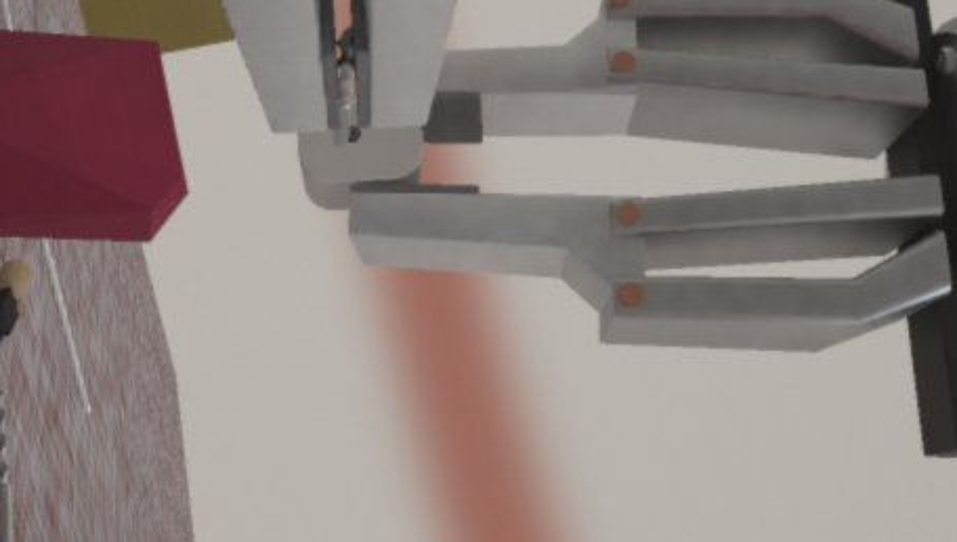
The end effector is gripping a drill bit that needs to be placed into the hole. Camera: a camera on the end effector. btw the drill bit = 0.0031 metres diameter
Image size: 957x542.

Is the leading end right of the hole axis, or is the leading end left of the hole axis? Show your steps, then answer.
Leading end at [340, 139], hole at [350, 133]
Gap along the axis ≈ 8.1 mm
Pushed straight in, it lands at [341, 155]
Its miss has a component of 10.1 px left
Scale that way ≈ 5.1 px/mm
Offset = 10.1 / 5.1 = 2.0 mm
=> left
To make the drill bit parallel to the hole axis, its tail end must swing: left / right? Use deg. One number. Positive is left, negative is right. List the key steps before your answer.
Leading end at [340, 139]
30 mm back along its center line: [343, 82]
If it were straight, that would be at [334, 66]
The difference has a component of 8.1 px right
At about 6.29 px/mm, that's 8.1 / 6.29 = 1.3 mm
Its tail end leans asin(1.3 / 30) = 2° that way, so its leading end points left
=> 2
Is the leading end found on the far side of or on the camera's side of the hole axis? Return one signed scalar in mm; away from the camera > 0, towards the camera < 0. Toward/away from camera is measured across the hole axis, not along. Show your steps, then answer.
Leading end at [340, 139], hole at [350, 133]
Gap along the axis ≈ 8.1 mm
Pushed straight in, it lands at [341, 155]
Its miss has a component of 21.3 px towards the camera
Scale that way ≈ 4.72 px/mm
Offset = 21.3 / 4.72 = 4.5 mm
=> -4.5
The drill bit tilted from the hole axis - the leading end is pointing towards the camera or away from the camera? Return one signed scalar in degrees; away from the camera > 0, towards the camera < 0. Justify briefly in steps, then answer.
If it were straight, the drill bit would be seen about 23° from end-on
It's seen about 17° from end-on
Its tail end leans 23 - 17 = 6° towards the camera, so its leading end points away from the camera
=> 6
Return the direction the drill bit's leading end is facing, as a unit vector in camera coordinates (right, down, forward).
[-0.07, 0.25, 0.97]
